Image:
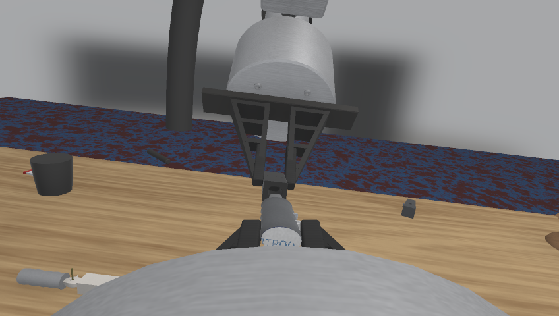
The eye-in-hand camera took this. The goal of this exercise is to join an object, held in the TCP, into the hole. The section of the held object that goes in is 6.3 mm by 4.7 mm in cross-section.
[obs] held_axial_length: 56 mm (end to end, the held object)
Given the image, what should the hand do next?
It's lined up and straight, so slide it straight in.
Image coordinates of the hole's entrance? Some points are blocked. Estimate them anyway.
[274, 192]
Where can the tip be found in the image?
[275, 198]
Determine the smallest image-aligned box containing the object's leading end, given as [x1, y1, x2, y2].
[268, 193, 282, 203]
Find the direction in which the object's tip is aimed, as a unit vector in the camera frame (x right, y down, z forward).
[-0.04, -0.11, 0.99]
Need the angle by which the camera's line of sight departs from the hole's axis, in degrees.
12.2°
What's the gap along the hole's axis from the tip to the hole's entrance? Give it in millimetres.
Unclear from nearly end-on: roughly 6 to 24 mm. A side view would settle it.
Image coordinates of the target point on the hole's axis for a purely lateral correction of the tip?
[275, 198]
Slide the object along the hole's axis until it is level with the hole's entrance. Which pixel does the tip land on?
[274, 192]
